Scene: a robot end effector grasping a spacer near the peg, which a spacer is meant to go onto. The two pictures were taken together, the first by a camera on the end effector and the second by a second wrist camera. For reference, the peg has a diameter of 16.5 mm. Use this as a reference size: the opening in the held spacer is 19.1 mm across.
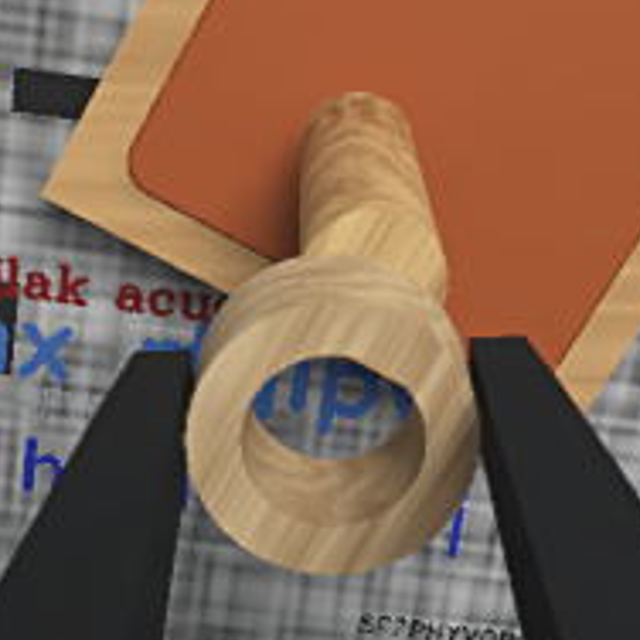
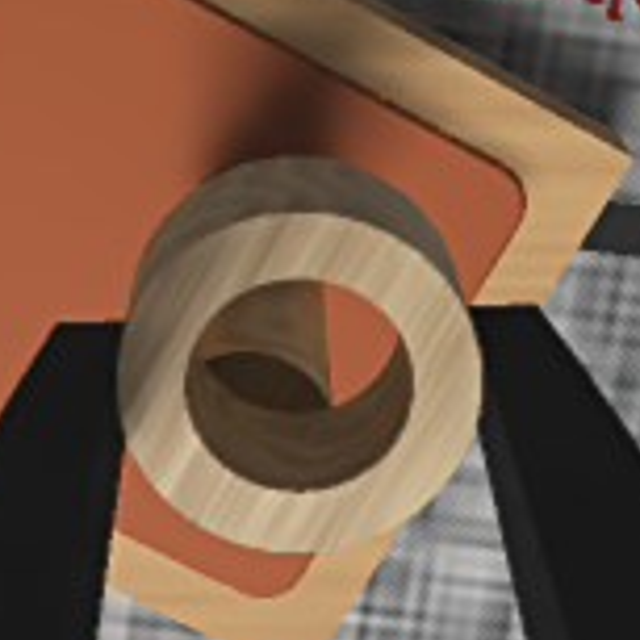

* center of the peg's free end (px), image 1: (373, 281)
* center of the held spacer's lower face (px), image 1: (331, 381)
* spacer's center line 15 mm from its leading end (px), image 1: (333, 433)
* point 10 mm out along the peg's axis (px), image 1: (377, 310)
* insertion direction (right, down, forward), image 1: [-0.02, -0.30, 0.95]
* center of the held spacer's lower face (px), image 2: (296, 316)
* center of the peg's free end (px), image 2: (245, 434)
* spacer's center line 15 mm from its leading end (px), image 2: (299, 376)
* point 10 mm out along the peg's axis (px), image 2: (244, 479)
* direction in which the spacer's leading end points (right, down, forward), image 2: [-0.02, -0.30, 0.95]
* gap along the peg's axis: 0.2 mm
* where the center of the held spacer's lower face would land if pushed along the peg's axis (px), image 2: (296, 315)
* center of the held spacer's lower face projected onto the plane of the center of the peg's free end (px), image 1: (331, 380)
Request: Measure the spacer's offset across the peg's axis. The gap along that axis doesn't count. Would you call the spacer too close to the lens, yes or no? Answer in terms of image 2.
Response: Yes
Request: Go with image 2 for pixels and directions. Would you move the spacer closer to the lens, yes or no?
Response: No
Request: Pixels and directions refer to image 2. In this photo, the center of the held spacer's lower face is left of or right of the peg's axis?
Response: right
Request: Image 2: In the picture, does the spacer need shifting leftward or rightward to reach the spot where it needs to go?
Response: It needs shifting leftward.
